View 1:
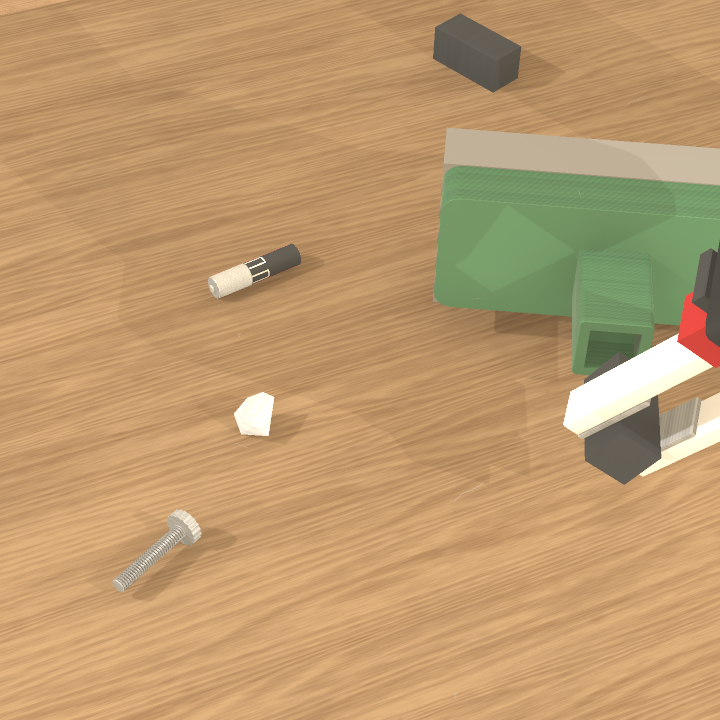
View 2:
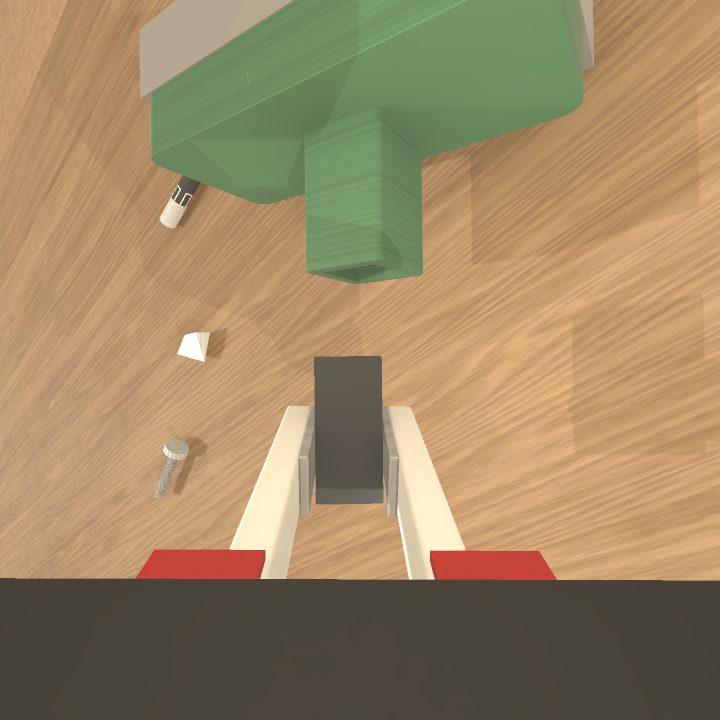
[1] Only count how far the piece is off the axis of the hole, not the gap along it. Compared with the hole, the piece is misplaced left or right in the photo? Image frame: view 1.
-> Right
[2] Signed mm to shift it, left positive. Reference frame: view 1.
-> 3 mm
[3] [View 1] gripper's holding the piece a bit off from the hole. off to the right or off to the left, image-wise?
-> to the right
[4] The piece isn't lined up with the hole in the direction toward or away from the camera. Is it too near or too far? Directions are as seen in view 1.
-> Too near
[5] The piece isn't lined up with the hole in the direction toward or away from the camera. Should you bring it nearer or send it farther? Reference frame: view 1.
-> Farther
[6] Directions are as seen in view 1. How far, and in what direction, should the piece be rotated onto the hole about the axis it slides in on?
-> 35 degrees counterclockwise
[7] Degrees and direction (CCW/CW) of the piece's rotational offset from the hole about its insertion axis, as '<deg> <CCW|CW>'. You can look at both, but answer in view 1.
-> 35 CW
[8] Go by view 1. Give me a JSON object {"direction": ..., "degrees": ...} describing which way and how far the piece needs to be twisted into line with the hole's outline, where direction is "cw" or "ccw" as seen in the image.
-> {"direction": "ccw", "degrees": 35}
